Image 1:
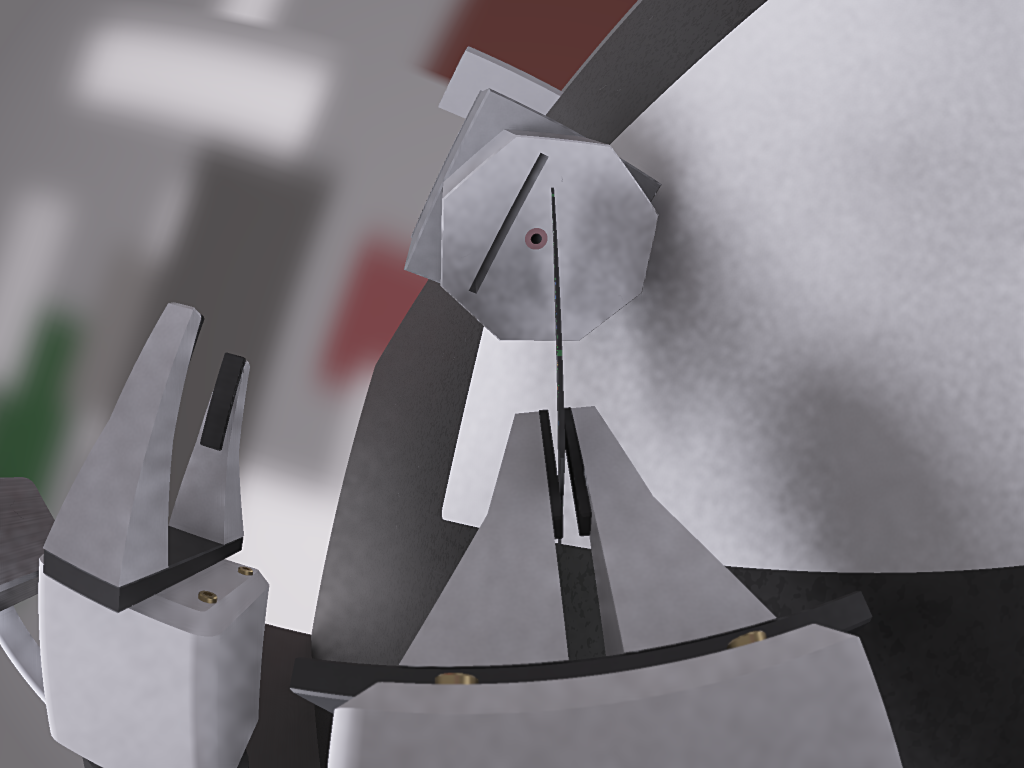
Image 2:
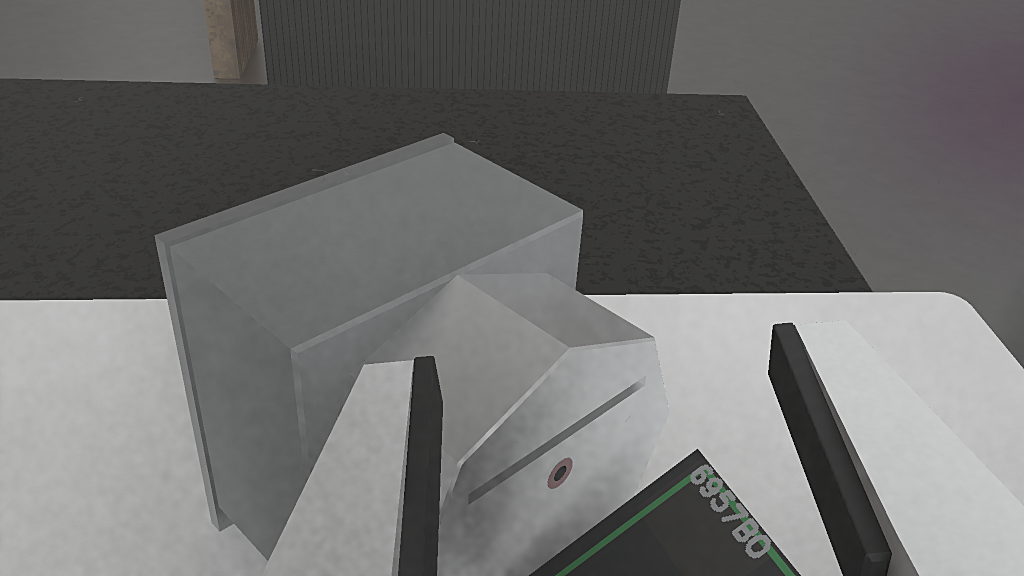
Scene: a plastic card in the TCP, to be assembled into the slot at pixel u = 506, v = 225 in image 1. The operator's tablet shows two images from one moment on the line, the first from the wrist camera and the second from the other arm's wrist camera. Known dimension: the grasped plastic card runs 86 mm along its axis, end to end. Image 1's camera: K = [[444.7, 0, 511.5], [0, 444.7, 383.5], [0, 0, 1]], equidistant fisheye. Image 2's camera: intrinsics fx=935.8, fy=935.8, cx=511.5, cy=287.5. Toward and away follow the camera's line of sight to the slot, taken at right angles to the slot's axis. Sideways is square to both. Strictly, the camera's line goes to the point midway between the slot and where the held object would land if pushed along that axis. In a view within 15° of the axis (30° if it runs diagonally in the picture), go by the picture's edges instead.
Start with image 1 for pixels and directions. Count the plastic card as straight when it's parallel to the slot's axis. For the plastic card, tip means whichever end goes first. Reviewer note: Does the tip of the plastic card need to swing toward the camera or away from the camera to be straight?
The tip needs to swing 12.3° away from the camera.
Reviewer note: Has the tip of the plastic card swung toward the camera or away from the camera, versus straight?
The tip has swung 12.3° toward the camera.
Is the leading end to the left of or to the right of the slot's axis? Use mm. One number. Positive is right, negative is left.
+9
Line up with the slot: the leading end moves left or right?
left
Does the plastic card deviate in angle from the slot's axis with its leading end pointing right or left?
right
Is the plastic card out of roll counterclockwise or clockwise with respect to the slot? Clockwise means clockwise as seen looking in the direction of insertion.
counterclockwise
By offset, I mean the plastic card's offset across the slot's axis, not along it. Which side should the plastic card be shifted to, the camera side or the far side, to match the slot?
The camera side, 14 mm.
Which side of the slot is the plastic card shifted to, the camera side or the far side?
The far side, 14 mm.
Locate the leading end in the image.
[554, 257]
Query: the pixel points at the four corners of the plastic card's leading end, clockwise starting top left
[551, 191], [554, 191], [557, 311], [554, 311]
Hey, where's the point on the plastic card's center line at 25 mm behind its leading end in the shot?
[556, 310]
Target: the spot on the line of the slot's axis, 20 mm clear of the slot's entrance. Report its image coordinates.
[514, 242]
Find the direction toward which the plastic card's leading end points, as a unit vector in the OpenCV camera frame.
[0.04, -0.81, 0.58]
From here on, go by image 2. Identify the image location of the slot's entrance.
[564, 435]
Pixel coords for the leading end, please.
[600, 522]
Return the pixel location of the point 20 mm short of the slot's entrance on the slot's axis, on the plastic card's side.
[634, 486]
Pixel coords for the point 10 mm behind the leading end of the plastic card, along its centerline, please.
[621, 556]
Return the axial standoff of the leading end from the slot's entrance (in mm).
13
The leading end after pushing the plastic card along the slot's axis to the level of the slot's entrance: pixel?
[556, 489]
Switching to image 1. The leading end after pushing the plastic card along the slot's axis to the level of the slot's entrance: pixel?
[547, 245]
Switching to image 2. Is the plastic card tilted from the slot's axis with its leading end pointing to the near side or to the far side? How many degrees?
13.2 degrees to the far side
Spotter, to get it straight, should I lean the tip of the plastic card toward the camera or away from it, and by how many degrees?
Toward the camera, 13.2°
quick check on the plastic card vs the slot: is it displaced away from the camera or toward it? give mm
away from the camera, 13 mm
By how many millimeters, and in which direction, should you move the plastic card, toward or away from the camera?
13 mm toward the camera
